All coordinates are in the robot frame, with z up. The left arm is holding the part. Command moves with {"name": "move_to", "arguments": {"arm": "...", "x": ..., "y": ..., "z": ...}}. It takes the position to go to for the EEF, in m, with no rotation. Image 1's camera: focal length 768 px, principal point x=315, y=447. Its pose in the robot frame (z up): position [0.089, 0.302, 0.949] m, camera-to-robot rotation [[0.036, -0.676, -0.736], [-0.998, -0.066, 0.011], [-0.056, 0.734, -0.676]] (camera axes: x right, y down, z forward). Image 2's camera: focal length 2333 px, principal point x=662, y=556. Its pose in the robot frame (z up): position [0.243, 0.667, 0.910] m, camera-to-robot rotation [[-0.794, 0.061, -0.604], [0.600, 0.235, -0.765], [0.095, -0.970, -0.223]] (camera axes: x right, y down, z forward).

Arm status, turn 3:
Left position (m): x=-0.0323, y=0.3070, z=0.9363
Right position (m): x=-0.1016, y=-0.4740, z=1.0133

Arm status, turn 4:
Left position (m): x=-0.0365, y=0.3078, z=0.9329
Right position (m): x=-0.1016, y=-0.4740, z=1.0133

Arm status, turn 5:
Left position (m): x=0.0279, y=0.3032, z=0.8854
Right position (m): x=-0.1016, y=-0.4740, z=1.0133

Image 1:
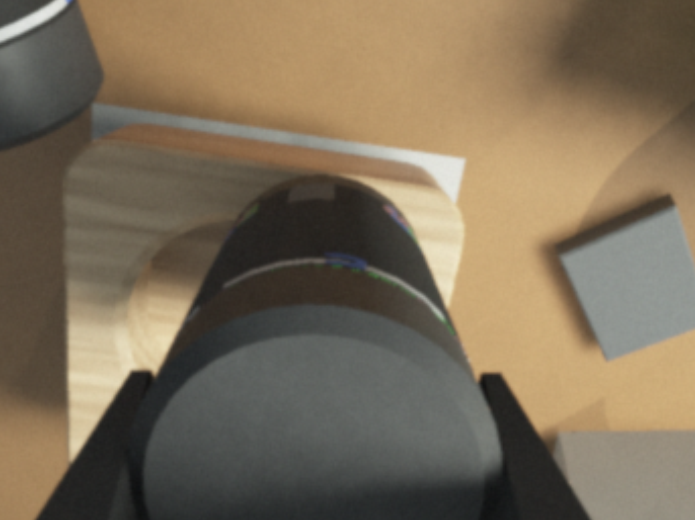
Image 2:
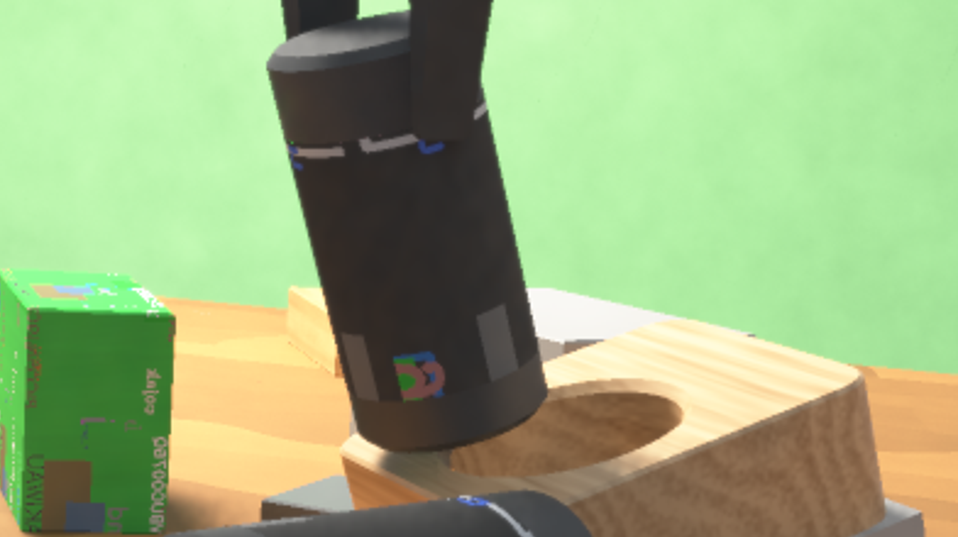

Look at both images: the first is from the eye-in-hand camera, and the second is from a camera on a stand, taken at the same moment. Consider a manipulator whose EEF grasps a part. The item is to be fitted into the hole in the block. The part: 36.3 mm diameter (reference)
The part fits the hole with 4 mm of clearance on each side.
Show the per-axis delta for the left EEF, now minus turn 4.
x=0.0644, y=-0.0046, z=-0.0475
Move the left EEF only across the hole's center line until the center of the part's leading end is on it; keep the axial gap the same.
{"name": "move_to", "arguments": {"arm": "left", "x": 0.0148, "y": 0.3181, "z": 0.8904}}
